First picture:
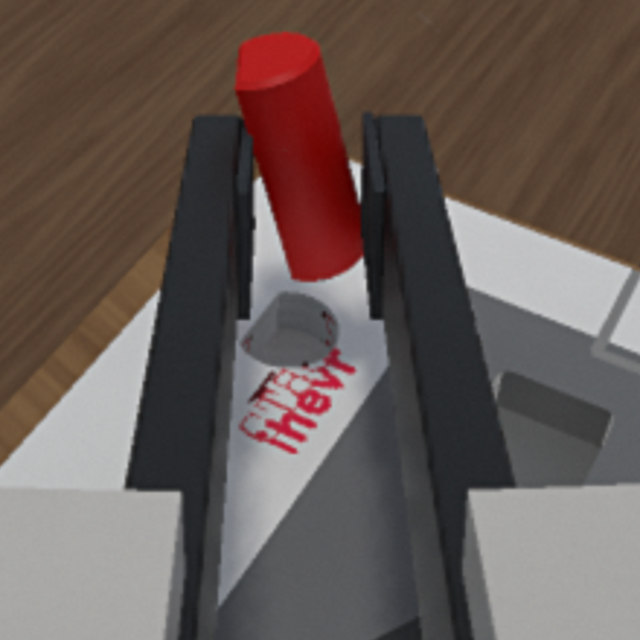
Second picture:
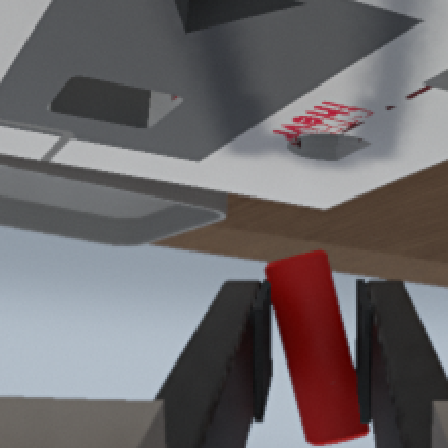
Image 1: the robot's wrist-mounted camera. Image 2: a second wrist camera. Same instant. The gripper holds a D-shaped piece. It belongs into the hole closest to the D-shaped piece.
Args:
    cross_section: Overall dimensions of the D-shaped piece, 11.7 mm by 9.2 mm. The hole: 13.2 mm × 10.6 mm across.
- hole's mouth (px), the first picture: [287, 329]
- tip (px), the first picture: [321, 254]
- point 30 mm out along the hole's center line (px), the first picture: [296, 149]
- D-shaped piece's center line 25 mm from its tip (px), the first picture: [268, 68]
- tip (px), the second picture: [302, 255]
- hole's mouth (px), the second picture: [330, 147]
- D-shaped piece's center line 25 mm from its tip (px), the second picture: [344, 425]
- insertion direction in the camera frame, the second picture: [0.04, -0.97, 0.23]
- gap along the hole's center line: 17 mm
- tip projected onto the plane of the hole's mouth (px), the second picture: [307, 138]
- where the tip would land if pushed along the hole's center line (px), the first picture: [314, 352]

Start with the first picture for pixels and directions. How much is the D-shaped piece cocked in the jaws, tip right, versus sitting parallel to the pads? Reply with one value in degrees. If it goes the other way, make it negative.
14

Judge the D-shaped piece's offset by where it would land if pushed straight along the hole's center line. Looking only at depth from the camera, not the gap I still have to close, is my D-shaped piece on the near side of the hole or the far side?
It's on the near side.

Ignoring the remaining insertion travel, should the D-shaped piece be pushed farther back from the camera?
Yes.

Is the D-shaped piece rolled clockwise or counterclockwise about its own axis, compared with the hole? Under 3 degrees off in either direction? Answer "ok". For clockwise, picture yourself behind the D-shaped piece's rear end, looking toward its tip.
counterclockwise

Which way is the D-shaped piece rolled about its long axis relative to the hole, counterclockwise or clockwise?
counterclockwise

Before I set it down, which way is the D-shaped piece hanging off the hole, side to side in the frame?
Right

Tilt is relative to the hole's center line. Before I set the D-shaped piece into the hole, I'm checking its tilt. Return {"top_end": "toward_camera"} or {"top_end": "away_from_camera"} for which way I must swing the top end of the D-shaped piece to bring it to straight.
{"top_end": "toward_camera"}

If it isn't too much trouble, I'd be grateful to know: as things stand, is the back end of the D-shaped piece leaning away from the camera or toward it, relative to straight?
Away

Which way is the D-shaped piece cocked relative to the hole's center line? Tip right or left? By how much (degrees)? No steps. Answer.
right, 16 degrees

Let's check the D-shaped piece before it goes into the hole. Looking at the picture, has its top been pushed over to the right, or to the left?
Left

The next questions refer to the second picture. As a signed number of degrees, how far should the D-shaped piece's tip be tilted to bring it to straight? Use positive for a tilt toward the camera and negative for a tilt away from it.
-9°

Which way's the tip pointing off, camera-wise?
Toward the camera.
